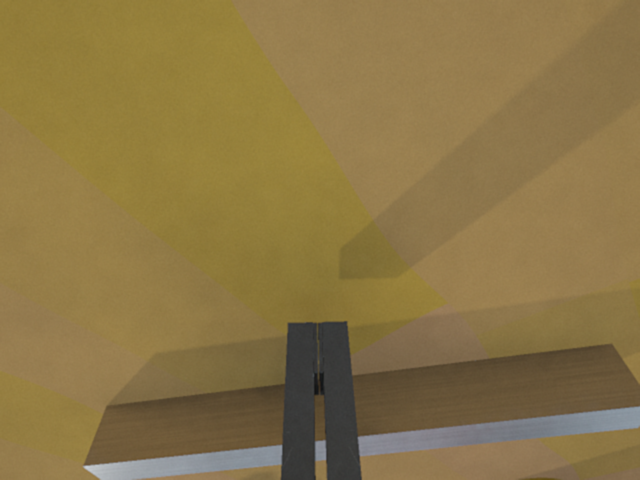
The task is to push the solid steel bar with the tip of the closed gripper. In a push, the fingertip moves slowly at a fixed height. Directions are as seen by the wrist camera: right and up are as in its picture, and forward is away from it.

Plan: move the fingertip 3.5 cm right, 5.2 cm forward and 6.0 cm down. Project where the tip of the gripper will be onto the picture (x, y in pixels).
[392, 435]

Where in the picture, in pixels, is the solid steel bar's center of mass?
[348, 415]

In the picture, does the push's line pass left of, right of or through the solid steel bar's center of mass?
Right of it

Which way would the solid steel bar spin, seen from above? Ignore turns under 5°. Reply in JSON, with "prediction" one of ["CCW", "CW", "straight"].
{"prediction": "CW"}
